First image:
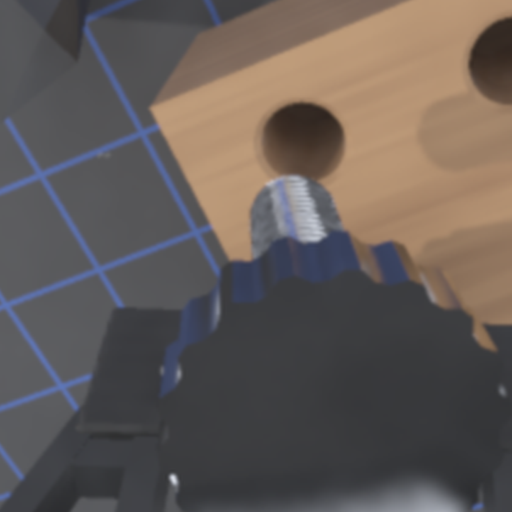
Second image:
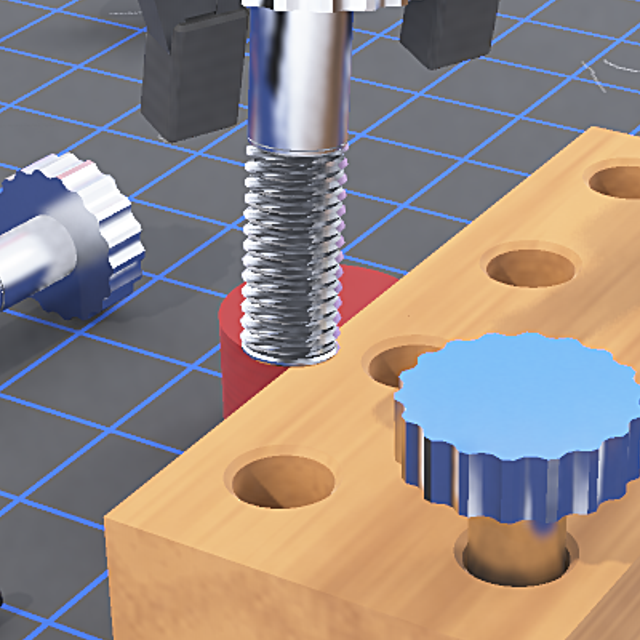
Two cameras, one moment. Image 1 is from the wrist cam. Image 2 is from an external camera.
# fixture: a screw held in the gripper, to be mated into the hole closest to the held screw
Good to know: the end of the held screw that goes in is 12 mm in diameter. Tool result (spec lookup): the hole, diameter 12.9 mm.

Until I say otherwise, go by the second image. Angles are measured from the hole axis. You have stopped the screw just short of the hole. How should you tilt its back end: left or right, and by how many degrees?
Left, 3.6°
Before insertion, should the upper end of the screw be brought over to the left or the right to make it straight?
left
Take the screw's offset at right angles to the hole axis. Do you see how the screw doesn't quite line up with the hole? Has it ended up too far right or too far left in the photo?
It's ended up too far right.
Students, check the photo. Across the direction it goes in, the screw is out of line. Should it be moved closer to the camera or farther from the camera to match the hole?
Farther
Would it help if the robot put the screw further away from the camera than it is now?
Yes
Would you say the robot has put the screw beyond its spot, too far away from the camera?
No
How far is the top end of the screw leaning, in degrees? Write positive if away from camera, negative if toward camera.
+8.2°
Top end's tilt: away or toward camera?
away
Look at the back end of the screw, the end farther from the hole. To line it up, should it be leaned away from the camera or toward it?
Toward it
